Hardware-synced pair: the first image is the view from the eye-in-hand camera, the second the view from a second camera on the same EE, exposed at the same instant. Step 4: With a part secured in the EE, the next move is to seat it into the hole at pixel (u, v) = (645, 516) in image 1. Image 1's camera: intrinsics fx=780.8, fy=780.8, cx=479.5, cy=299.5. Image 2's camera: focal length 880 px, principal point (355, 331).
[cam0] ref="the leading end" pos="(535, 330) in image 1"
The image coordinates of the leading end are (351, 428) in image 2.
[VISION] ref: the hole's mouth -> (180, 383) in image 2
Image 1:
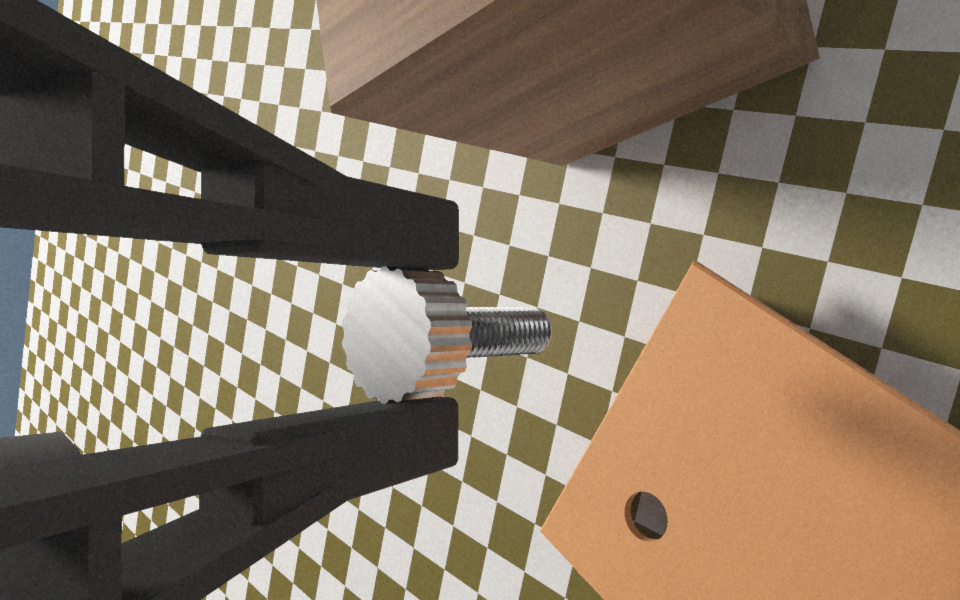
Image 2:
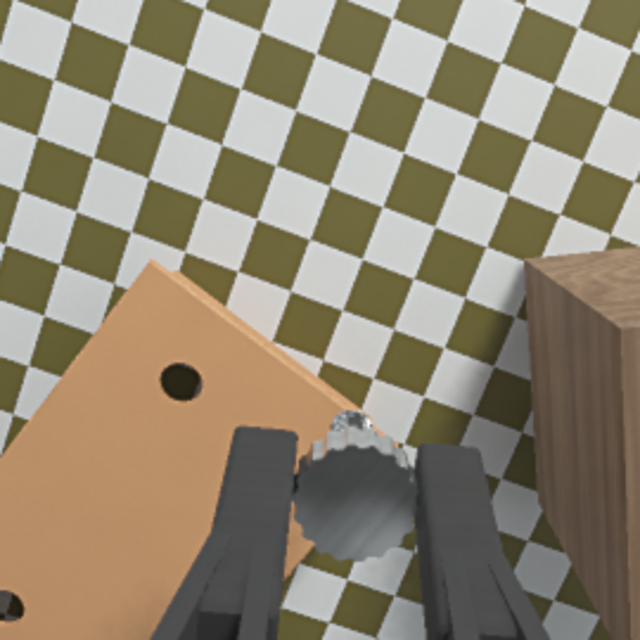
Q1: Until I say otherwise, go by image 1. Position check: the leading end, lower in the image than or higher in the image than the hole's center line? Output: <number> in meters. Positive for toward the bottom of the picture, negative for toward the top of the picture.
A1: -0.0273

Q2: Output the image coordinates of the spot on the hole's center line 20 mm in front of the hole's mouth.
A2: (563, 546)

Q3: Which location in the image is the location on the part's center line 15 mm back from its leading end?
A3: (452, 333)

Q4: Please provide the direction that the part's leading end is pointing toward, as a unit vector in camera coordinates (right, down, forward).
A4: [0.68, 0.01, 0.73]

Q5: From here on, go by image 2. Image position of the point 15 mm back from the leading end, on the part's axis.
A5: (353, 469)

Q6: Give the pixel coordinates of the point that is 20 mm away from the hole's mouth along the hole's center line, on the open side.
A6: (156, 424)

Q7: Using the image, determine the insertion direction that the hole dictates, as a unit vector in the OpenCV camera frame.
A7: [-0.02, -0.23, 0.97]

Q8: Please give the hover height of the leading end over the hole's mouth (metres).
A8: 0.0222

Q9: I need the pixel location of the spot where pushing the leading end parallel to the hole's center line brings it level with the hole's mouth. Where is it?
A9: (348, 383)

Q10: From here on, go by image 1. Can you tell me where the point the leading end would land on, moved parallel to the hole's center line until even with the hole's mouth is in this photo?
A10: (628, 328)
